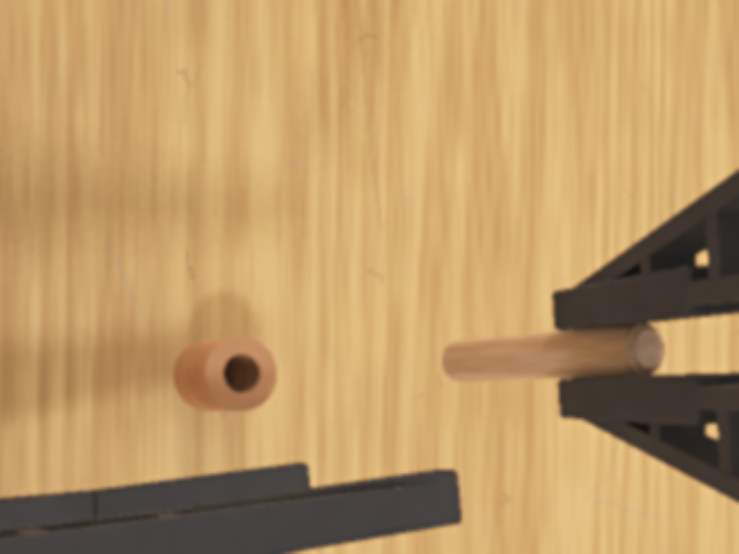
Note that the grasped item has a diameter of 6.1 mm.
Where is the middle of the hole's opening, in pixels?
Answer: (241, 373)
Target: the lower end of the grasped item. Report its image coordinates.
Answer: (457, 361)
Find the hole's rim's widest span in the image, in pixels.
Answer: 39 px
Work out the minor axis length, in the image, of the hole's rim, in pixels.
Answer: 37 px
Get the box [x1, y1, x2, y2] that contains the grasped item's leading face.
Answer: [444, 346, 470, 376]
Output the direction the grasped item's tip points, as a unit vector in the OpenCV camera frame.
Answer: [-0.56, -0.01, 0.83]
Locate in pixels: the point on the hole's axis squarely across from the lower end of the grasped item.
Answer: (422, 361)
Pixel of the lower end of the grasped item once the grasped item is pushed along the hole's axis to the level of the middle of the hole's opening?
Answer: (271, 373)
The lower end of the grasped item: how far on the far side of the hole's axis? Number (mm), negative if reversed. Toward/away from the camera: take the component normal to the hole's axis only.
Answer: 5.9
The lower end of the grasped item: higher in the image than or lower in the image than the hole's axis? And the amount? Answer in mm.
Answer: lower, 0.4 mm
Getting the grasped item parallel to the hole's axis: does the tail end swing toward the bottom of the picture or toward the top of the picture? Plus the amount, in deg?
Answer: 0 deg
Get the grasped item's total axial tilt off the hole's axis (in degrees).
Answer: 0 deg
